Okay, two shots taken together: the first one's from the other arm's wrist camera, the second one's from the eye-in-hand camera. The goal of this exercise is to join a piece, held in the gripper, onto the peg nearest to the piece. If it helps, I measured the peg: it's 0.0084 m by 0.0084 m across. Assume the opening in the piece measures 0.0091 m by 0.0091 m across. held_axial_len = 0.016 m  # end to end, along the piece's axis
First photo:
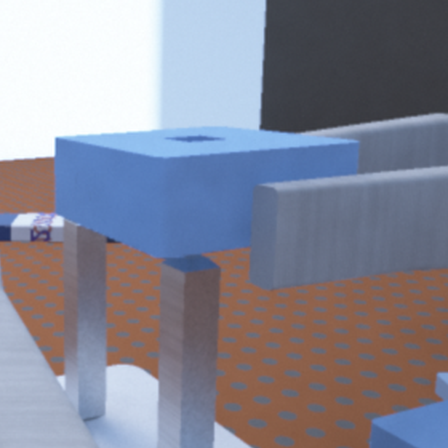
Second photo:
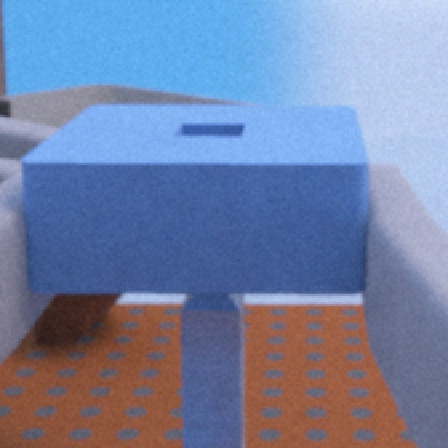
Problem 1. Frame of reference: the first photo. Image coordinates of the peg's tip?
[190, 255]
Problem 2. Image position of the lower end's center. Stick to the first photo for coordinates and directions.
[192, 222]
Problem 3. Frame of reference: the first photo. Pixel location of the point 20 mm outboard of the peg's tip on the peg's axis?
[193, 155]
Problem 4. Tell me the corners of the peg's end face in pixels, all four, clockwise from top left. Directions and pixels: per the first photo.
[174, 254], [193, 251], [207, 256], [187, 259]
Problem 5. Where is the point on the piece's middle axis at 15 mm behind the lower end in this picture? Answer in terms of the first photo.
[194, 145]
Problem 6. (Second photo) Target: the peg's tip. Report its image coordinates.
[213, 287]
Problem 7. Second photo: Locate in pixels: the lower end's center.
[212, 243]
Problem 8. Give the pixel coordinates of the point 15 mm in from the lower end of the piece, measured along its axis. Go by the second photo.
[210, 139]
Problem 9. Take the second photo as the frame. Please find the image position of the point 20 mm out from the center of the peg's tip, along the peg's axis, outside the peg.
[210, 151]
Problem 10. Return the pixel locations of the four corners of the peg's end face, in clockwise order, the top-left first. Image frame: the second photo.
[198, 282], [230, 282], [227, 293], [195, 293]
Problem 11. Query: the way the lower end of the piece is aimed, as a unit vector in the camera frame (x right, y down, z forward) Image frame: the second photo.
[0.00, 0.98, 0.20]
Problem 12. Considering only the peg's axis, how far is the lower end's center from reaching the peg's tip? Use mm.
6.7 mm
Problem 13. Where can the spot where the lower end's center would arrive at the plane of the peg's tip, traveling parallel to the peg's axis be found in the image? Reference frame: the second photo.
[213, 288]
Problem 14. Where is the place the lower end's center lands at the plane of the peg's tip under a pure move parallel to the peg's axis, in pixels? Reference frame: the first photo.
[191, 255]
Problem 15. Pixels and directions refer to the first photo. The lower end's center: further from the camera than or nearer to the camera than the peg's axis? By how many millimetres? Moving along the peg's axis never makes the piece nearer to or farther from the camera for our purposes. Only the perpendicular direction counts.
further, 0.2 mm
